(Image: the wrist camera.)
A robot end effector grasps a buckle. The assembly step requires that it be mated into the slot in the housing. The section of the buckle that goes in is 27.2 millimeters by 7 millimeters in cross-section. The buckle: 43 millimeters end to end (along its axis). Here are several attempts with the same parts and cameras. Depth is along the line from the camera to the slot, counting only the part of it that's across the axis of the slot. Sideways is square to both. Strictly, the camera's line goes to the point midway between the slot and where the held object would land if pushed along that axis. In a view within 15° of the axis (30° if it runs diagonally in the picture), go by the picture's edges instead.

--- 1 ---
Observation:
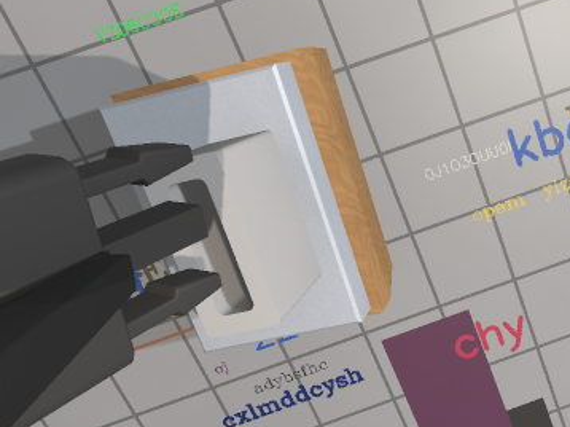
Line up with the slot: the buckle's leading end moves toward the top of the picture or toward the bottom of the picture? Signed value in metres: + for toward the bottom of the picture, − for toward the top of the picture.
0.013
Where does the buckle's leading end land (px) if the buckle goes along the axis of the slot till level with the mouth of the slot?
[244, 187]
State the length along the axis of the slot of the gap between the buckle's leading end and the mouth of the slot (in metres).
0.022 m

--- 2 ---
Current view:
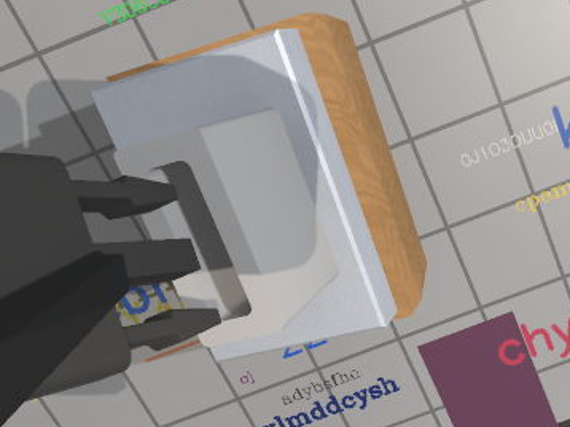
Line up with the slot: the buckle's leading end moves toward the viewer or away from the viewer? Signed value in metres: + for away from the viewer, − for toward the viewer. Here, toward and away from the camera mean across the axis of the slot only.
-0.002
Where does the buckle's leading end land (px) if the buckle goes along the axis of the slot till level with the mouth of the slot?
[195, 252]
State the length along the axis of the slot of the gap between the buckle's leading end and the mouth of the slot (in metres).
0.004 m
